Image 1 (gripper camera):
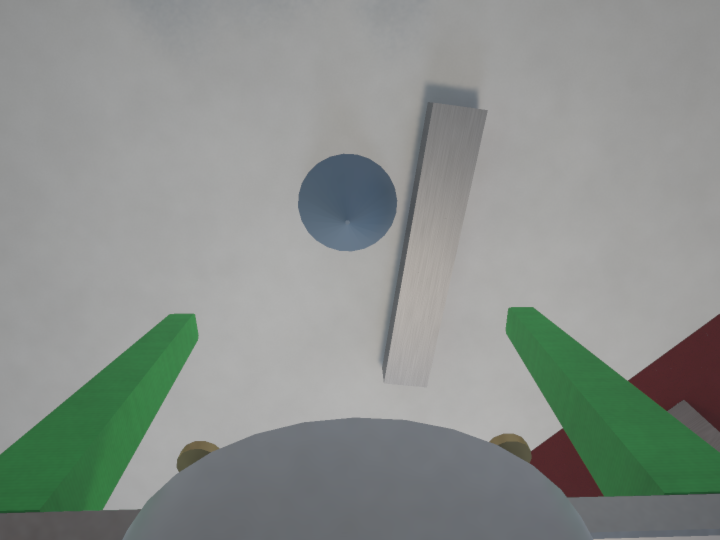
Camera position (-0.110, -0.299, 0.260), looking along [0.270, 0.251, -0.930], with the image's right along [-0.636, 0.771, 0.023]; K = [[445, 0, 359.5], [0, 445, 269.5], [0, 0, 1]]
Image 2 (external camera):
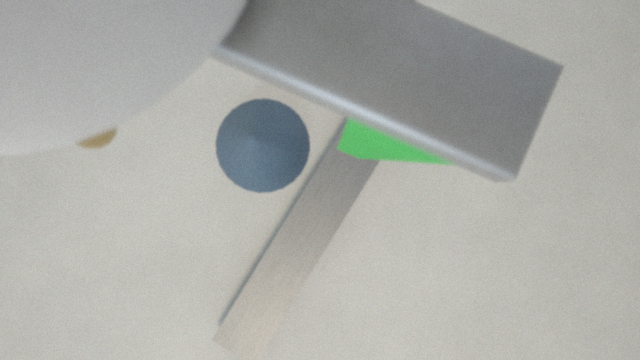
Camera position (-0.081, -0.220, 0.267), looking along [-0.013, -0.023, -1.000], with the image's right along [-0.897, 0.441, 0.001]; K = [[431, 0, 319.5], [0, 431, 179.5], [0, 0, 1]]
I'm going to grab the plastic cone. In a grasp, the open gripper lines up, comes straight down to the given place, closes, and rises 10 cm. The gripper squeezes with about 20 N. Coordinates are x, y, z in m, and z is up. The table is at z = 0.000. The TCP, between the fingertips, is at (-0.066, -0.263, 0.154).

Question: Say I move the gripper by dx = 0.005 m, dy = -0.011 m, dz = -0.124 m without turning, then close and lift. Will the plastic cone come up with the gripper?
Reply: No.
